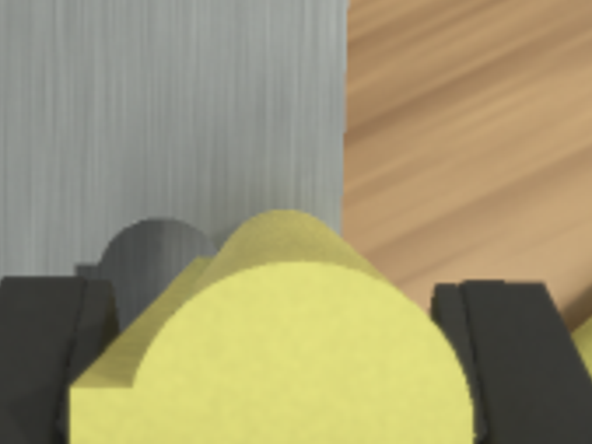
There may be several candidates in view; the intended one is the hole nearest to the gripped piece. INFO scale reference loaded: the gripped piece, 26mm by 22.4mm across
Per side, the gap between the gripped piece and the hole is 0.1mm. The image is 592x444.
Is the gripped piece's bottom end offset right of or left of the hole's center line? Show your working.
Tip at (283, 275), hole at (160, 283)
Gap along the axis ≈ 0.5 mm
Pushed straight in, it lands at (283, 275)
Its miss has a component of 122.9 px right
Scale that way ≈ 5.86 px/mm
Offset = 122.9 / 5.86 = 21.0 mm
So: Right
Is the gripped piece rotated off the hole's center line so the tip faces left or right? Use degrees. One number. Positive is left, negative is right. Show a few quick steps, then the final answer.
Tip at (283, 275)
50 mm back along its center line: (288, 317)
If it were straight, that would be at (283, 303)
The difference has a component of 4.7 px right
At about 8.48 px/mm, that's 4.7 / 8.48 = 0.6 mm
Its tail end leans asin(0.6 / 50) = 1° that way, so its tip points left
So: 1
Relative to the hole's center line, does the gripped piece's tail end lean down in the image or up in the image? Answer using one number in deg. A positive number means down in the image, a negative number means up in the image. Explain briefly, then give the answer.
Tip at (283, 275)
50 mm back along its center line: (288, 317)
If it were straight, that would be at (283, 303)
The difference has a component of 13.8 px down in the image
At about 8.42 px/mm, that's 13.8 / 8.42 = 1.6 mm
Its tail end leans asin(1.6 / 50) = 2° that way, so its tip points up in the image
So: 2
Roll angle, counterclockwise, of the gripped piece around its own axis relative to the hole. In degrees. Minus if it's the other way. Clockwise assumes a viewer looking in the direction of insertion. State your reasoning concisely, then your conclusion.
Across its tip, its midline runs from (207, 274) to (360, 276)
Matched to the hole, that would run from (207, 273) to (360, 277)
So it's rolled about 1° counterclockwise
So: 1
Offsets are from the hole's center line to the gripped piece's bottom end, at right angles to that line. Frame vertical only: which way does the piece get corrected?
Toward the bottom
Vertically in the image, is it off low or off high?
High
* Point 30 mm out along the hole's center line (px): (133, 300)
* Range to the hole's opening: 16.6 cm
